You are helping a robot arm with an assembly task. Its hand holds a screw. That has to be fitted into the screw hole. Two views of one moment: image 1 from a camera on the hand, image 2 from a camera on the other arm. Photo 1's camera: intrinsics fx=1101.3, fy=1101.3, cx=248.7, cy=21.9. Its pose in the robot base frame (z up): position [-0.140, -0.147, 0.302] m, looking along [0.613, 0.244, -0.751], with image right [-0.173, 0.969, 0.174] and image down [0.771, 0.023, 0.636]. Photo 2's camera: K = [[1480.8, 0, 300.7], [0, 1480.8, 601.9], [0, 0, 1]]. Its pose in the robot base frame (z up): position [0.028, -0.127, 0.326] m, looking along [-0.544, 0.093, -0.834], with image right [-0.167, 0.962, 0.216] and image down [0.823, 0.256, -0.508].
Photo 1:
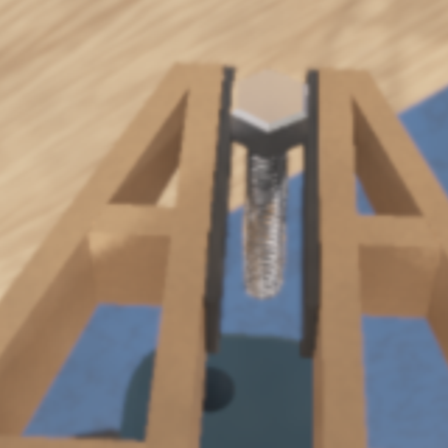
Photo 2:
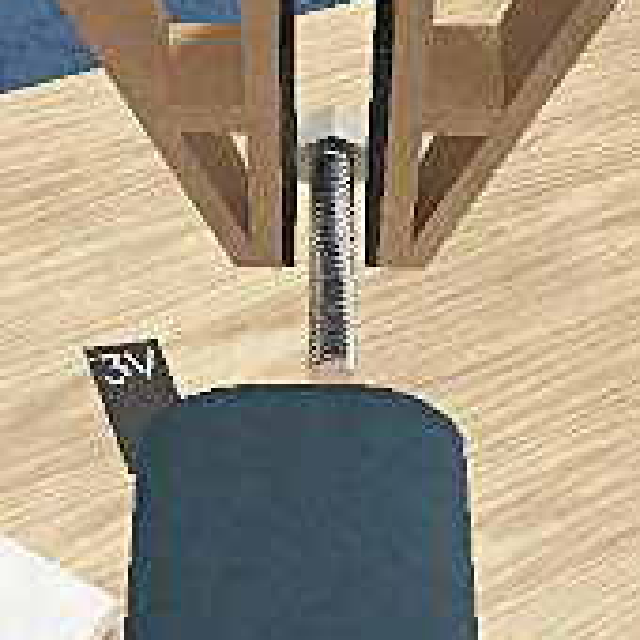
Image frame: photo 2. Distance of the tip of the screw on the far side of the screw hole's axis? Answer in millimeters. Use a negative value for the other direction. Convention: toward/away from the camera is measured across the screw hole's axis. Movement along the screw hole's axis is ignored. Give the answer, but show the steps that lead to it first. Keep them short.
Photo 2: tip at [331, 375], screw hole at [264, 470]
Photo 1: tip at [262, 283], screw hole at [210, 389]
Let g be the gap along the axis, d the offset away from photo 2's camera, and s the offset to the right in photo 2
s ≈ 5.2 mm
In photo 2 it looks 7.8 mm out along the axis: 0.81 g - 0.58 d + 0.02 s = 7.8
In photo 1 it looks 9.8 mm out along the axis: 0.51 g + 0.86 d - 0.09 s = 9.8
Solving: g = 12.7 mm, d = 4.4 mm
So: +4.4
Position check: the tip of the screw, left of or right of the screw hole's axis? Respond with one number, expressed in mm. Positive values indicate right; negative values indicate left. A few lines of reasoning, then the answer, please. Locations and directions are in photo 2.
Tip at [331, 375], screw hole at [264, 470]
Gap along the axis ≈ 12.6 mm
Pushed straight in, it lands at [333, 504]
Its miss has a component of 69.0 px right
Scale that way ≈ 13.32 px/mm
Offset = 69.0 / 13.32 = 5.2 mm
So: +5.2
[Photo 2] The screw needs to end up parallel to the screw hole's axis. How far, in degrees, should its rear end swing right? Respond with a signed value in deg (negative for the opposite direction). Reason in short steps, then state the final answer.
Tip at [331, 375]
20 mm back along its center line: [331, 191]
If it were straight, that would be at [329, 196]
The difference has a component of 2.6 px right
At about 11.44 px/mm, that's 2.6 / 11.44 = 0.2 mm
Its rear end leans asin(0.2 / 20) = 1° that way, so its tip points left
So: -1
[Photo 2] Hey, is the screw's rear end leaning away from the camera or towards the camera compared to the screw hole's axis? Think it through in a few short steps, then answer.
Tip at [331, 375]
20 mm back along its center line: [331, 191]
If it were straight, that would be at [329, 196]
The difference has a component of 4.9 px towards the camera
At about 8.54 px/mm, that's 4.9 / 8.54 = 0.6 mm
Its rear end leans asin(0.6 / 20) = 2° that way, so its tip points away from the camera
So: towards
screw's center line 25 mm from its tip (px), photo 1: [269, 112]
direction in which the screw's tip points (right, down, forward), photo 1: [-0.01, 0.74, 0.68]
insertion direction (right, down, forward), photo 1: [0.00, 0.76, 0.66]
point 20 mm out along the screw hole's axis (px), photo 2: [267, 268]
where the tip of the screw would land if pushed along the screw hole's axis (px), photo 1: [261, 353]
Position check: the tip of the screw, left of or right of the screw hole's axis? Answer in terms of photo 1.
right
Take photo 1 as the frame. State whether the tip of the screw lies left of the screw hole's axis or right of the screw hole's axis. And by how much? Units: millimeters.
right, 5.4 mm
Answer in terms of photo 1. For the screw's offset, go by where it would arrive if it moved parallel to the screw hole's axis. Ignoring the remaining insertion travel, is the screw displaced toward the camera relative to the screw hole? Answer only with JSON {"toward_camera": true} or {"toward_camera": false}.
{"toward_camera": false}
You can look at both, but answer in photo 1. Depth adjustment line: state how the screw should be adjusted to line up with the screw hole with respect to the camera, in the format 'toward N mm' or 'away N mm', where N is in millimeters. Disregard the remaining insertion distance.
toward 4.1 mm
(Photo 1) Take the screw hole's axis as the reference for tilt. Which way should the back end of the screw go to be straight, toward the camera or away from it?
Away from the camera, by 2°.
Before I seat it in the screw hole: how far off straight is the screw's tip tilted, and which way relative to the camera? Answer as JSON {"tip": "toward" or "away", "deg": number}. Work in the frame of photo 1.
{"tip": "away", "deg": 2}
